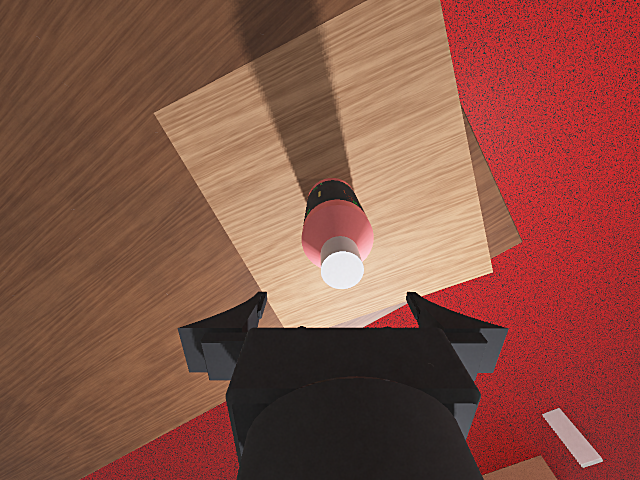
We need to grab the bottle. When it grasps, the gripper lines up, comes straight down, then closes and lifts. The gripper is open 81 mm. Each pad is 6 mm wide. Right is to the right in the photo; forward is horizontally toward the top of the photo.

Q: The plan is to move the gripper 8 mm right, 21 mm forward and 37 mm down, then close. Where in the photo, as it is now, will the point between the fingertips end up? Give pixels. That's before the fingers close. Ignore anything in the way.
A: (345, 238)

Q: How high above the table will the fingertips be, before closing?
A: 154 mm

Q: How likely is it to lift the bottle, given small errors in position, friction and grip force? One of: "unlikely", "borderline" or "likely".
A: unlikely
